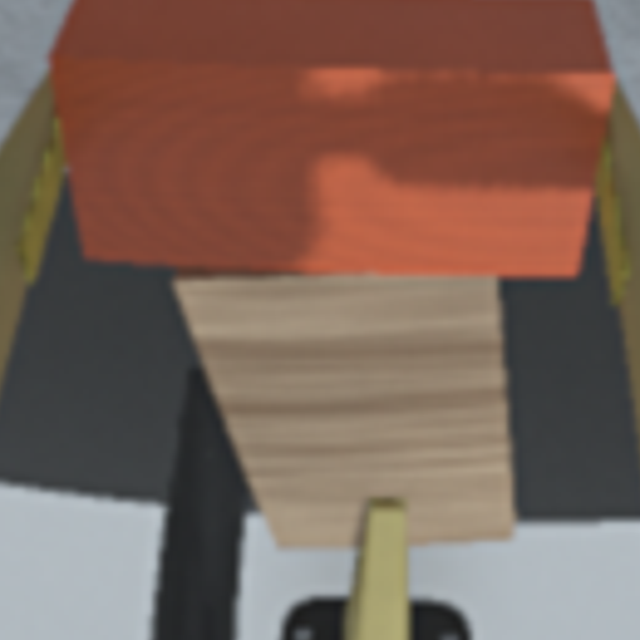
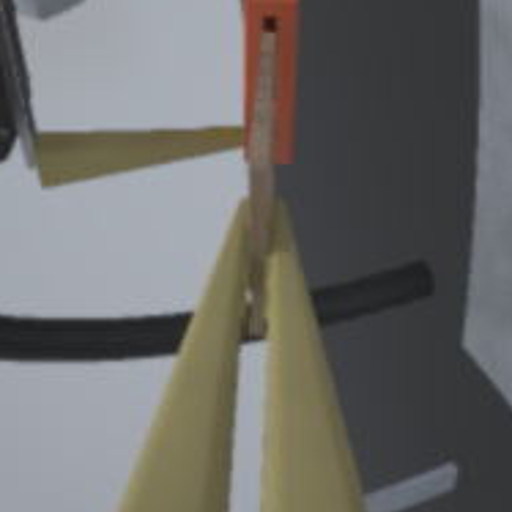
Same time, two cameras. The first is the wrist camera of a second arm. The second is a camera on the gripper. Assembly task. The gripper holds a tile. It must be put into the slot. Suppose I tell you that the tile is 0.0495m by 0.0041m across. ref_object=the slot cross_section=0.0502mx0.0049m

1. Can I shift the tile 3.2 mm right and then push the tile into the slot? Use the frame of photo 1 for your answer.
No. Tilt the tile's back end 8 degrees left, pivoting on its leading end. Then make that move, and push it straight in.

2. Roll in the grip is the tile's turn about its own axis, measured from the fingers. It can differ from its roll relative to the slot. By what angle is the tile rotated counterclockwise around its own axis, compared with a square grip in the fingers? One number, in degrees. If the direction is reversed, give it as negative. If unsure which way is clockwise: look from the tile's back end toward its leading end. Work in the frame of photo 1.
0
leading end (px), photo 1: x=332, y=265
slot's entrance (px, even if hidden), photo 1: x=353, y=233
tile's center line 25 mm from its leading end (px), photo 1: x=354, y=365
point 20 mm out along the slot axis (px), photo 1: x=352, y=320
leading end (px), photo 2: x=268, y=99
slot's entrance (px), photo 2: x=269, y=80
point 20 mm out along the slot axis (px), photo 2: x=267, y=112
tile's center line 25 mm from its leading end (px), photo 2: x=266, y=133
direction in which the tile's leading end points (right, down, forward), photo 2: [0.02, -0.47, 0.88]
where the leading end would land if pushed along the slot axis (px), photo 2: x=269, y=88
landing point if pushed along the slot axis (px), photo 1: x=332, y=232
